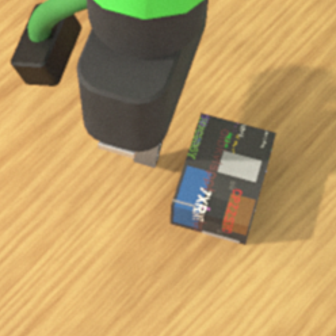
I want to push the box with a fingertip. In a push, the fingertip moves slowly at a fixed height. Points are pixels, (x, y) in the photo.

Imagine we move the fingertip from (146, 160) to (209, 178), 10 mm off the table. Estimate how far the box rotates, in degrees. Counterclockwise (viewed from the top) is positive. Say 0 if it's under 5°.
0
